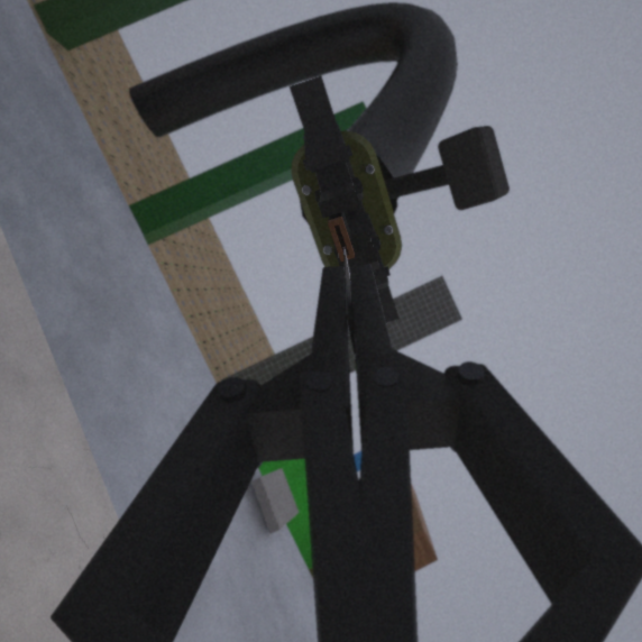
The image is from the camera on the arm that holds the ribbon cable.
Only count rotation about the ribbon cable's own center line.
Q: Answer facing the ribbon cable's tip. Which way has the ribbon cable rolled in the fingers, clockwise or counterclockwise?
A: Clockwise

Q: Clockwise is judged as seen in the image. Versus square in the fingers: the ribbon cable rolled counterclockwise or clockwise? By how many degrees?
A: 7° counterclockwise

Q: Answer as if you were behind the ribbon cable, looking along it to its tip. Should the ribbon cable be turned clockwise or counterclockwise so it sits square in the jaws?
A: Clockwise
